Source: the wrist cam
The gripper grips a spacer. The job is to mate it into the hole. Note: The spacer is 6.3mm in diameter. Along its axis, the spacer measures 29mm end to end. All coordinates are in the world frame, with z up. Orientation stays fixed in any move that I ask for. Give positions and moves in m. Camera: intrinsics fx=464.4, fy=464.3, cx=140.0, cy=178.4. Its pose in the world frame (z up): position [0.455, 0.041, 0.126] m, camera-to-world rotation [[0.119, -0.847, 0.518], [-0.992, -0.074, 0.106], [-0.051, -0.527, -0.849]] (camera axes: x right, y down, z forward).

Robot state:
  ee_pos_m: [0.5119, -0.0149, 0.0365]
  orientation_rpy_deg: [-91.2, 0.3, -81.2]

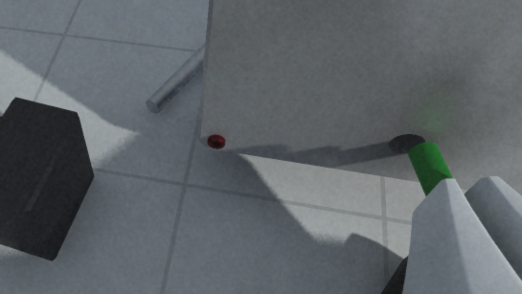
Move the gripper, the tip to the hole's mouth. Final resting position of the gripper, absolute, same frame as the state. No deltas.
[0.5141, -0.0122, 0.0354]
